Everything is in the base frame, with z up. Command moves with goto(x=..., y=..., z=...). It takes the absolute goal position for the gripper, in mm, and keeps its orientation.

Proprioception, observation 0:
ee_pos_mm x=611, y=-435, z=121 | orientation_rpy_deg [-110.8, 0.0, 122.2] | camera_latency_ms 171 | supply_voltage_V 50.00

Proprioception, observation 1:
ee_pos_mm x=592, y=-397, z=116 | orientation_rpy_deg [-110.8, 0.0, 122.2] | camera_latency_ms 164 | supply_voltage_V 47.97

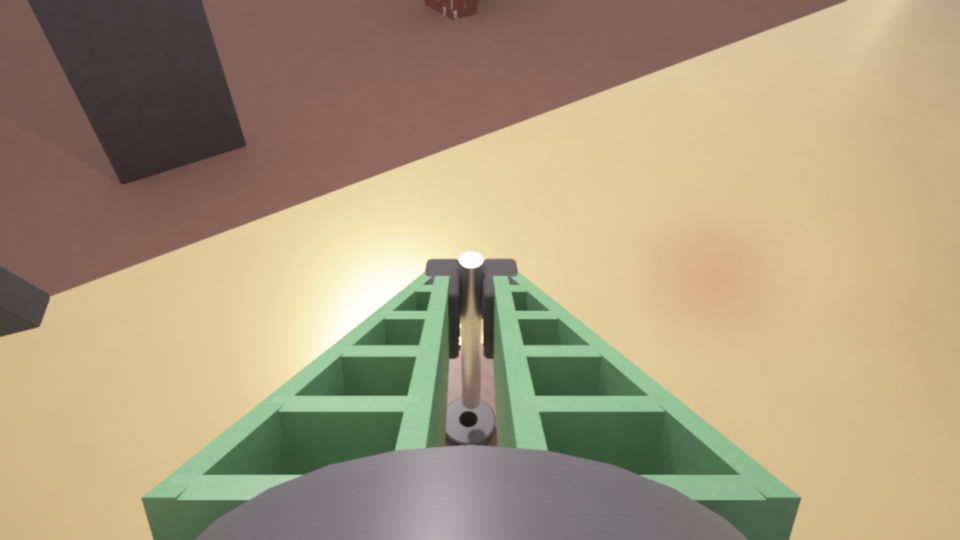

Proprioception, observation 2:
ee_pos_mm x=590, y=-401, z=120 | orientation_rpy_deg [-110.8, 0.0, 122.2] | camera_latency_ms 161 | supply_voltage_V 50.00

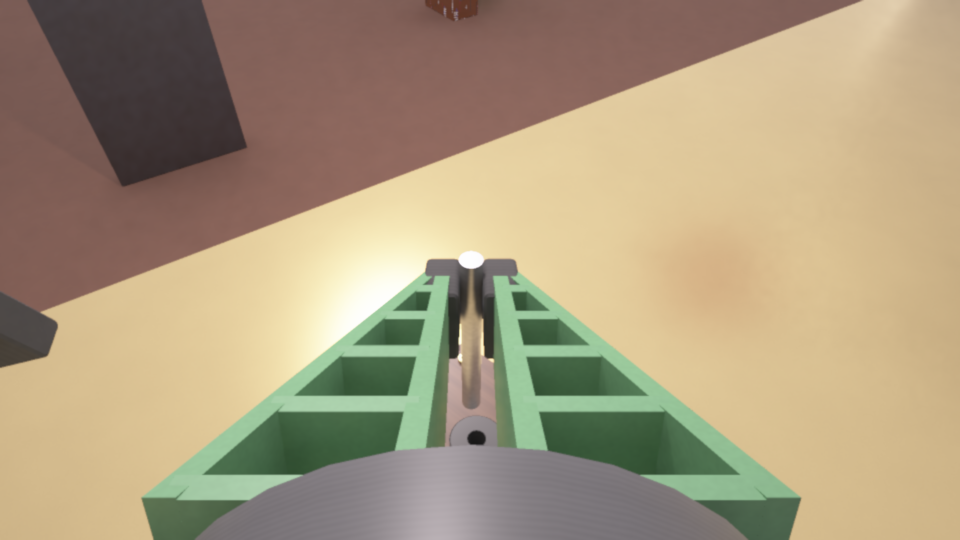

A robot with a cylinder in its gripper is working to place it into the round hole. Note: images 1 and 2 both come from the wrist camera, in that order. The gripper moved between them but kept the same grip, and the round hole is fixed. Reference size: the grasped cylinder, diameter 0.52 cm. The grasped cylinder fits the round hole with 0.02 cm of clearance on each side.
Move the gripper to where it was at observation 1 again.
goto(x=592, y=-397, z=116)
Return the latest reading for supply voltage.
50.00 V
